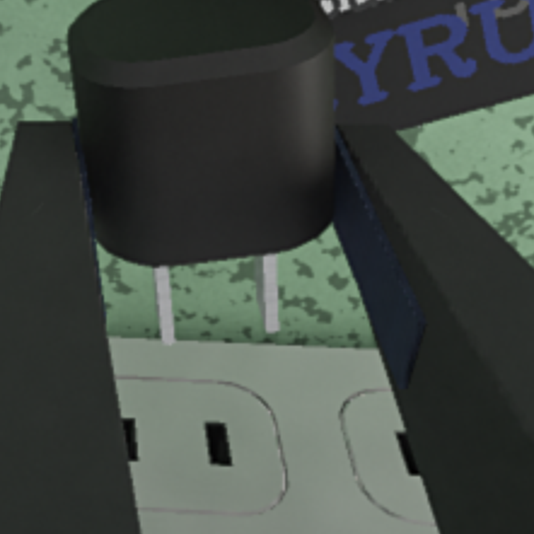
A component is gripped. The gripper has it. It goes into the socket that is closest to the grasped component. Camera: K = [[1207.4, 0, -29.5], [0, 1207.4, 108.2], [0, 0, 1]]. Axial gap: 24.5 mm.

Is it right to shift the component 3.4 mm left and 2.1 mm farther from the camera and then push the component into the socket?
No. Tilt the component's back end 9.7° right, pivoting on its tip. Turn it 3.0° clockwise, as seen from its back end. Then make that move, and slide it straight in.
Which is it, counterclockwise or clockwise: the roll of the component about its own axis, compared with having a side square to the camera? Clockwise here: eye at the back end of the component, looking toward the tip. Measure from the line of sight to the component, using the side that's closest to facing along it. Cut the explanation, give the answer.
Counterclockwise
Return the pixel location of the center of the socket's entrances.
(171, 441)
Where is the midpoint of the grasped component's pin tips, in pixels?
(216, 323)
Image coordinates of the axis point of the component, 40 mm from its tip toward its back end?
(196, 45)
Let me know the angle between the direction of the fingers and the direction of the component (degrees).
91.0°
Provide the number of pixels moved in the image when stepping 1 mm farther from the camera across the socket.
5.4
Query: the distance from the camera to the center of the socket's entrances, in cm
17.5 cm
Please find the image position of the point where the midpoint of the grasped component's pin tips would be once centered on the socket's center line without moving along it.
(191, 307)
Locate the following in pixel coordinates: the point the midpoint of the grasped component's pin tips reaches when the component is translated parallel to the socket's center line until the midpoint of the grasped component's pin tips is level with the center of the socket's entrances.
(194, 457)
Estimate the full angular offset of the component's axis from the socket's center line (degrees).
9.9°
